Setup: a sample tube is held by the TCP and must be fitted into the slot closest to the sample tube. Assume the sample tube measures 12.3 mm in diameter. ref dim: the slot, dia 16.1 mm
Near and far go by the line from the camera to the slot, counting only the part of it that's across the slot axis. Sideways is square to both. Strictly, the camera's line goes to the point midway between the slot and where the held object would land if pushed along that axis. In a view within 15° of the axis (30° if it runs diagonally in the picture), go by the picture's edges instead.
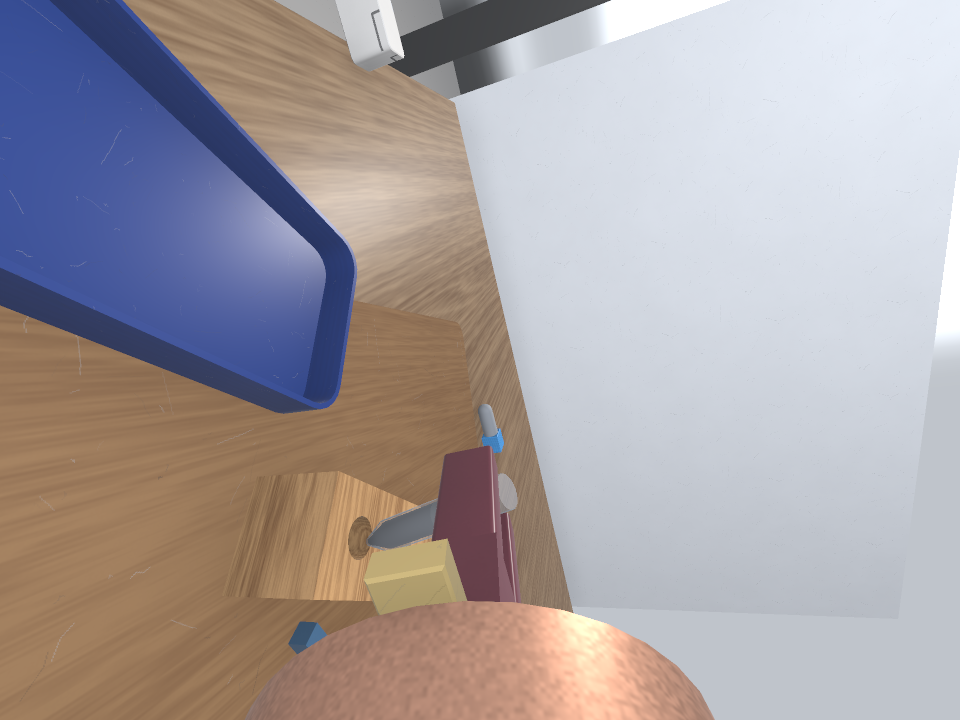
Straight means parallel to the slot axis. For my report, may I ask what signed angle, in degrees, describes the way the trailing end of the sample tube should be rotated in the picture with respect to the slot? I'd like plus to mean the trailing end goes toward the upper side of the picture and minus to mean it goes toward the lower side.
-13°
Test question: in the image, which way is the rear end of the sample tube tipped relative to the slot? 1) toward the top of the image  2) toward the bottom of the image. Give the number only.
1
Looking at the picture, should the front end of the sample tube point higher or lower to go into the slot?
higher
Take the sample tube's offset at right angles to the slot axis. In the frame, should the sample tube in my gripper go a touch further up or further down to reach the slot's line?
up
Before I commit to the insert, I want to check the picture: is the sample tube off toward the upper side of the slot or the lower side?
It's off toward the lower side in the picture.
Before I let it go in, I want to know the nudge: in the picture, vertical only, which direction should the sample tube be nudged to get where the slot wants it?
Up
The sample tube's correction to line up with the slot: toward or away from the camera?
Toward
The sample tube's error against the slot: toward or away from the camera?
Away
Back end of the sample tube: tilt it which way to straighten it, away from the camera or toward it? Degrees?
Away from the camera, 16°
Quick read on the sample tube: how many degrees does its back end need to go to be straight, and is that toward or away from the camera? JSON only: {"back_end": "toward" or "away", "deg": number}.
{"back_end": "away", "deg": 16}
